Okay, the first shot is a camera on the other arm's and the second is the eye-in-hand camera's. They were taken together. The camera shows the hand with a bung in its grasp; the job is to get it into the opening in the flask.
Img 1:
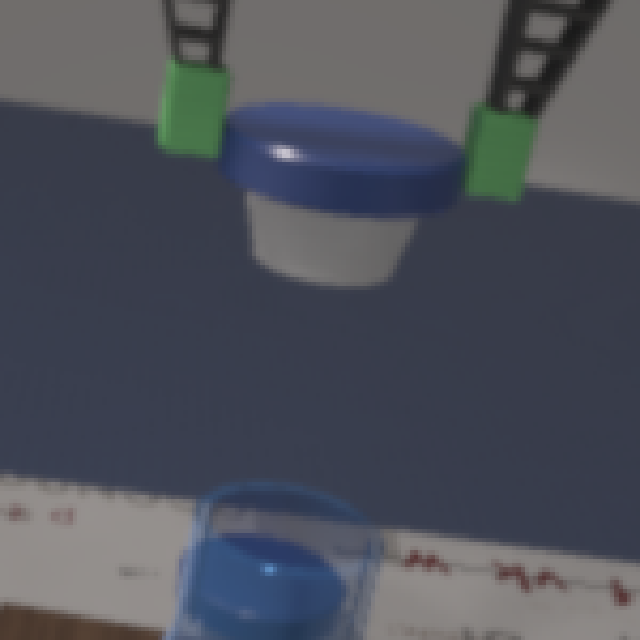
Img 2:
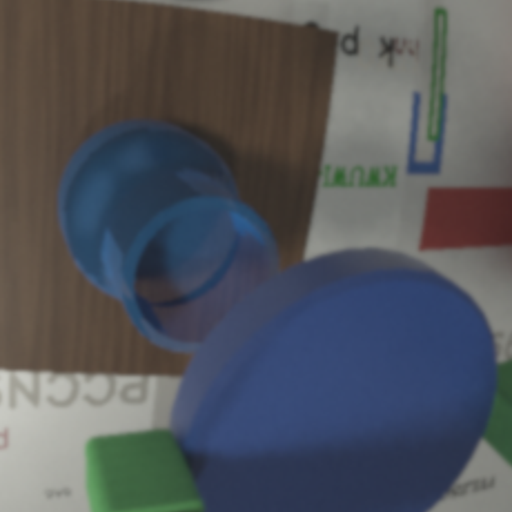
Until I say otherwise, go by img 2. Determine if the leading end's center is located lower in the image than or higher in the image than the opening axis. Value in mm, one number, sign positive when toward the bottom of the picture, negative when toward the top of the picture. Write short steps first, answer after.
Leading end at [289, 353], opening at [203, 278]
Gap along the axis ≈ 51.5 mm
Pushed straight in, it lands at [193, 245]
Its miss has a component of 33.3 px toward the top of the picture
Scale that way ≈ 4.29 px/mm
Offset = 33.3 / 4.29 = 7.8 mm
Final answer: -7.8
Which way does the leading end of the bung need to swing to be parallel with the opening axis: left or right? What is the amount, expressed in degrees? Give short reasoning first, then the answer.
Leading end at [289, 353]
20 mm back along its center line: [343, 426]
If it were straight, that would be at [348, 424]
The difference has a component of 4.7 px left
At about 6.65 px/mm, that's 4.7 / 6.65 = 0.7 mm
Its rear end leans asin(0.7 / 20) = 2° that way, so its leading end points right
Final answer: left, 2 degrees
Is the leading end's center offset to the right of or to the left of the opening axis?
left
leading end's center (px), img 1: [322, 261]
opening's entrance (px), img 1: [290, 526]
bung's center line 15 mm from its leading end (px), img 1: [335, 183]
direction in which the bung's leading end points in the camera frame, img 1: [-0.13, 0.90, 0.41]
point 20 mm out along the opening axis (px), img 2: [233, 314]
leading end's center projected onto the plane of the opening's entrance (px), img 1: [273, 506]
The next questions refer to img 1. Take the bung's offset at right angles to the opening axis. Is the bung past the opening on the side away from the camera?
Yes
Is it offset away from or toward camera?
Away
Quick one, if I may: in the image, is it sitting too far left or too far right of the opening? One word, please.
left
